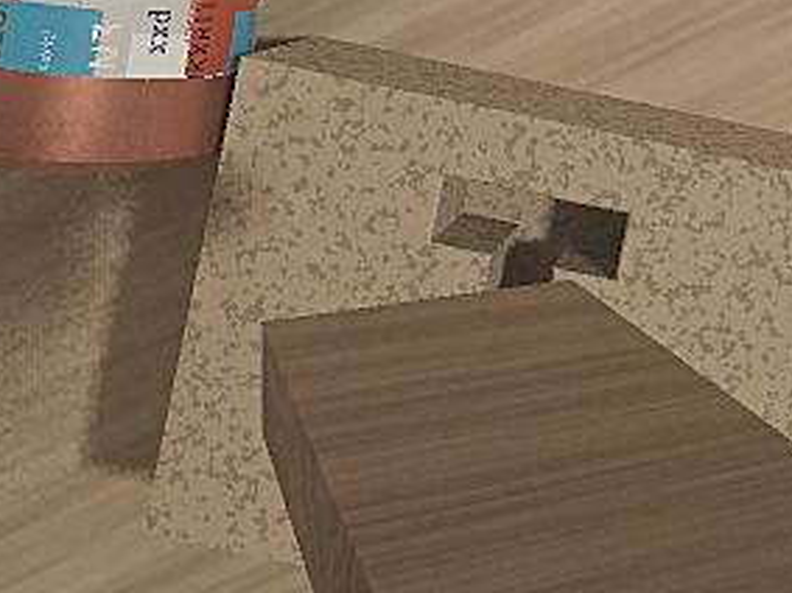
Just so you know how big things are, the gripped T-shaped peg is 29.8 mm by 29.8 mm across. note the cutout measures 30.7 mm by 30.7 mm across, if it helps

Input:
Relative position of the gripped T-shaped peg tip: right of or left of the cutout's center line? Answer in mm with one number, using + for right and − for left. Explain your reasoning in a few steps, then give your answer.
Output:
Leading end at [426, 451], cutout at [516, 287]
Gap along the axis ≈ 87.5 mm
Pushed straight in, it lands at [574, 233]
Its miss has a component of 58.0 px right
Scale that way ≈ 6.14 px/mm
Offset = 58.0 / 6.14 = 9.4 mm
Final answer: 9.4

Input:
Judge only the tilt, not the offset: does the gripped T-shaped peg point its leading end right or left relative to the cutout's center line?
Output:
left

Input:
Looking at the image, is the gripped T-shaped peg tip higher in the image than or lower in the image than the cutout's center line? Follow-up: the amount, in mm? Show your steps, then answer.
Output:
Leading end at [426, 451], cutout at [516, 287]
Gap along the axis ≈ 87.5 mm
Pushed straight in, it lands at [574, 233]
Its miss has a component of 53.5 px up in the image
Scale that way ≈ 6.11 px/mm
Offset = 53.5 / 6.11 = 8.8 mm
Final answer: higher, 8.8 mm

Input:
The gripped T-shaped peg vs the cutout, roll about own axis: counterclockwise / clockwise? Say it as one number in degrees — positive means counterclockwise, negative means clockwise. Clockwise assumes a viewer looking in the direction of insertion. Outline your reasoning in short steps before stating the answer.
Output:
Across its leading end, its midline runs from [262, 482] to [573, 424]
Matched to the cutout, that would run from [265, 448] to [570, 455]
So it's rolled about 12° counterclockwise
Final answer: 12

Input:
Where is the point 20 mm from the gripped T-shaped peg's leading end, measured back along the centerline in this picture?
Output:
[476, 532]

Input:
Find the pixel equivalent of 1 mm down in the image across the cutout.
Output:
6.1

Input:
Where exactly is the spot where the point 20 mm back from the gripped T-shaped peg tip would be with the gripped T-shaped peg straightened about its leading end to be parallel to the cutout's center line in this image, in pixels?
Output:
[359, 550]

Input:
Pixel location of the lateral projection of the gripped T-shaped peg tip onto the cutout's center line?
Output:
[329, 541]
